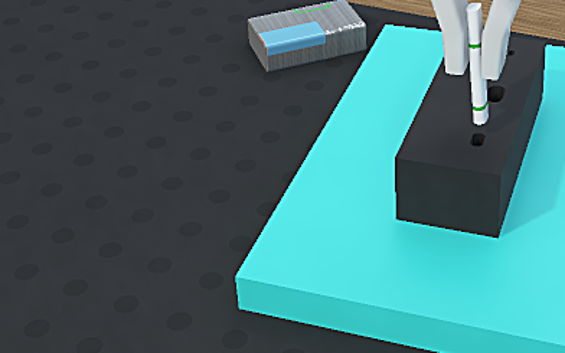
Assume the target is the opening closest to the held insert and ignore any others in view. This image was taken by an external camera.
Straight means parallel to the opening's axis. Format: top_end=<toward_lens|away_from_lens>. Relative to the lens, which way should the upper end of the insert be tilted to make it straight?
top_end=toward_lens

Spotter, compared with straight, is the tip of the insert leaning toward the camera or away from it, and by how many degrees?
Toward the camera, 7°

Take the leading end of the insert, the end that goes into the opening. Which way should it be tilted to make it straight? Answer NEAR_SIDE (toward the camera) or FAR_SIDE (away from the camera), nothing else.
FAR_SIDE

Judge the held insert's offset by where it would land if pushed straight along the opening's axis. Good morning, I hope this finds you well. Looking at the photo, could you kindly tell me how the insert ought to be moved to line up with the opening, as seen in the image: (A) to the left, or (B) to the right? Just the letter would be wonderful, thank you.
A

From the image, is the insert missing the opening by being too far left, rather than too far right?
No

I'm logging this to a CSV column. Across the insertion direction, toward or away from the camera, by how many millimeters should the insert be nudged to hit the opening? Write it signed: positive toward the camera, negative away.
5.2

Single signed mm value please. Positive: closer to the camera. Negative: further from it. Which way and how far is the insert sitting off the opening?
-5.2

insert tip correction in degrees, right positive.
-5

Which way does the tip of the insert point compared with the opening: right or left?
Right

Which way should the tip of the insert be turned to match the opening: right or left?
Left
